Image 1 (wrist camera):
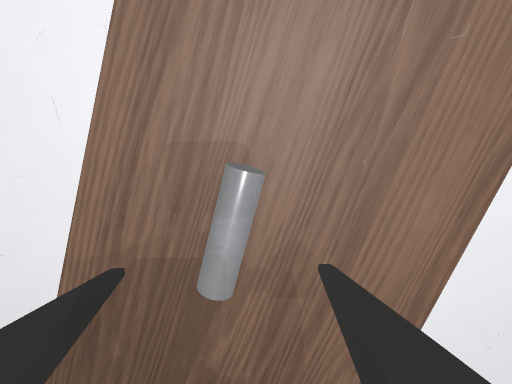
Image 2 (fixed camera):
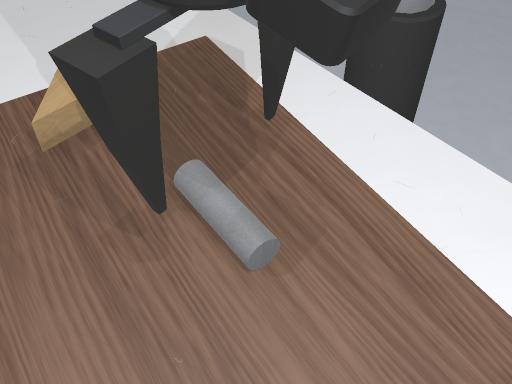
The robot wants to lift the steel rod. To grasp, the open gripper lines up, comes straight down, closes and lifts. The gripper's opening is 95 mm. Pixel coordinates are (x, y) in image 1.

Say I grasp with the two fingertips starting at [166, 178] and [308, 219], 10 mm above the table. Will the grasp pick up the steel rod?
Yes
